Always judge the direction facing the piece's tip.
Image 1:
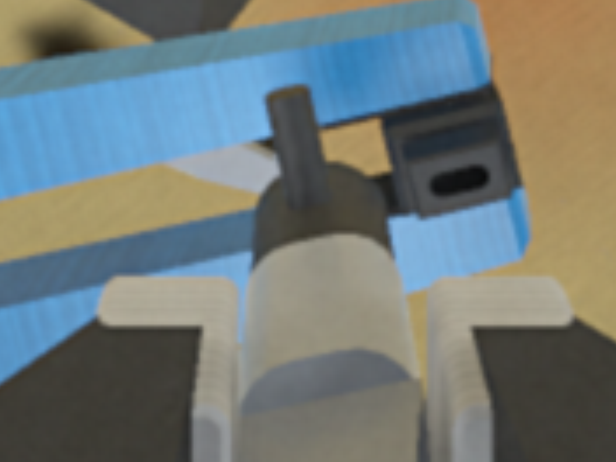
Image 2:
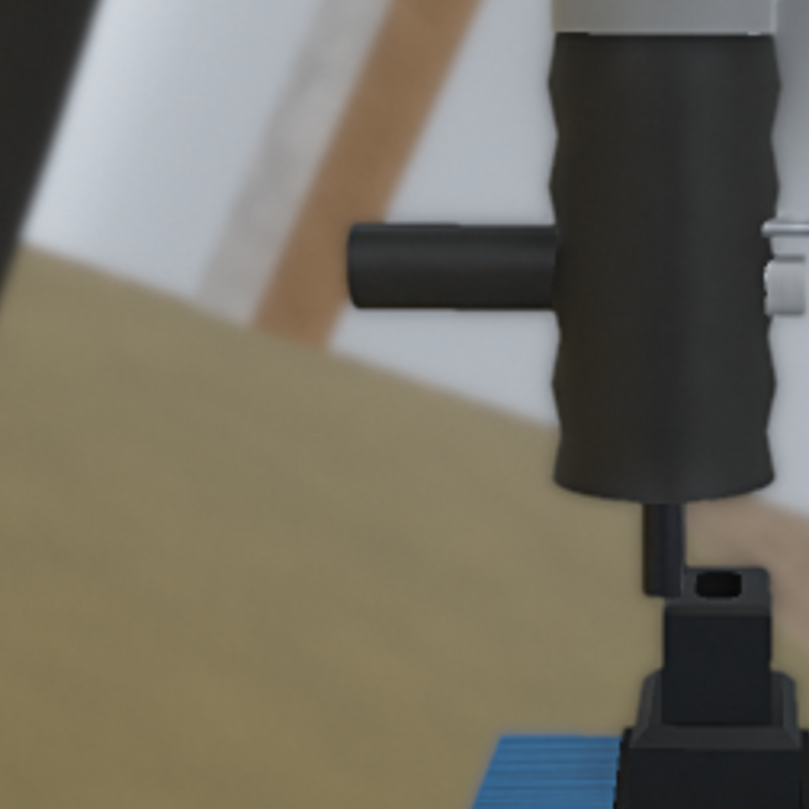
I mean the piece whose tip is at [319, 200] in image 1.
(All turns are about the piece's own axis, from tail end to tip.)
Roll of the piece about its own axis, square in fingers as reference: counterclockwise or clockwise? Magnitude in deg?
Clockwise, 12 deg
